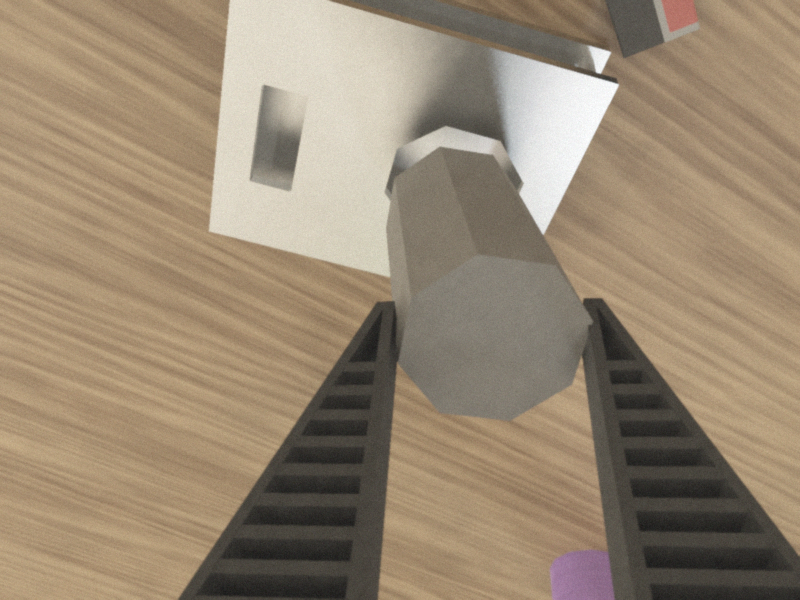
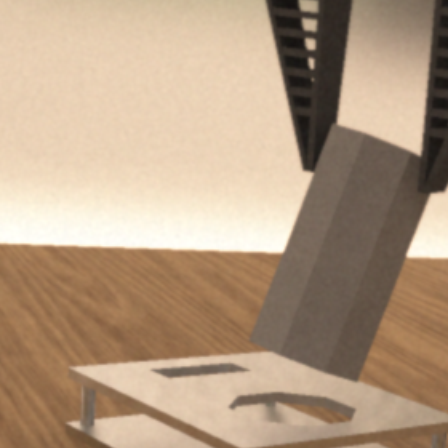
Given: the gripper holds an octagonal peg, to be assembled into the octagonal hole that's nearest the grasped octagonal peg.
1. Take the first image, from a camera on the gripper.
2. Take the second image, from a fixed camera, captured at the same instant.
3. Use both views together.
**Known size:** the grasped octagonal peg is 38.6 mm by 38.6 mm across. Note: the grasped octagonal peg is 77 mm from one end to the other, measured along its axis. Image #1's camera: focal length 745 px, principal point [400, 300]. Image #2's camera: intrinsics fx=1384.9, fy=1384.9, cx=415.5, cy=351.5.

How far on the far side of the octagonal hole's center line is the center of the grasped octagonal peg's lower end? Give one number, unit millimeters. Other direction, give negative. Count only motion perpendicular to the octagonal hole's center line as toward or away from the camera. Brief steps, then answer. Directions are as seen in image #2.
Image #2: tip at [303, 359], octagonal hole at [293, 408]
Image #1: tip at [453, 212], octagonal hole at [452, 188]
Let g be the gap along the axis, d the offset away from image #2's camera, and s the offset to the right in image #2
s ≈ 2.2 mm
In image #2 it looks 16.6 mm out along the axis: 0.97 g + 0.25 d = 16.6
In image #1 it looks 7.3 mm out along the axis: 0.57 g - 0.64 d - 0.52 s = 7.3
Solving: g = 16.7 mm, d = 1.7 mm
Final answer: 1.7

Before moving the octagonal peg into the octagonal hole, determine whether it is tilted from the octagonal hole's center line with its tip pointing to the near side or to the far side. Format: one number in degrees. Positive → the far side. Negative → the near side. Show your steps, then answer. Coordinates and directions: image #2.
If it were straight, the octagonal peg would be seen about 78° from end-on
It's seen about 86° from end-on
Its back end leans 86 - 78 = 8° to the far side, so its tip points to the near side
Final answer: -8

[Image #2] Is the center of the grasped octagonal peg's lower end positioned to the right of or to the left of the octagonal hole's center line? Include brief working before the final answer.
Tip at [303, 359], octagonal hole at [293, 408]
Gap along the axis ≈ 16.7 mm
Pushed straight in, it lands at [299, 407]
Its miss has a component of 6.6 px right
Scale that way ≈ 2.95 px/mm
Offset = 6.6 / 2.95 = 2.2 mm
Final answer: Right

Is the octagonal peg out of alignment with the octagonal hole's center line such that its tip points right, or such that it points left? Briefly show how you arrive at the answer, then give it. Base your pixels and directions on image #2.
Tip at [303, 359]
50 mm back along its center line: [357, 222]
If it were straight, that would be at [315, 213]
The difference has a component of 42.5 px right
At about 3.0 px/mm, that's 42.5 / 3.0 = 14.2 mm
Its back end leans asin(14.2 / 50) = 16° that way, so its tip points left
Final answer: Left
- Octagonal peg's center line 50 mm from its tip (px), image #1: [476, 285]
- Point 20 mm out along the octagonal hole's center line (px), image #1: [449, 226]
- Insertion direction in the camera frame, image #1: [0.10, -0.68, 0.72]
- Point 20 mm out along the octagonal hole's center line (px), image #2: [297, 350]
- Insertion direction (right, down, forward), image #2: [-0.10, 0.97, 0.20]
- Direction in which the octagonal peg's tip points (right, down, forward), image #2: [-0.37, 0.93, 0.04]
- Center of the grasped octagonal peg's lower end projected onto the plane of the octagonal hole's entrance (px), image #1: [455, 181]
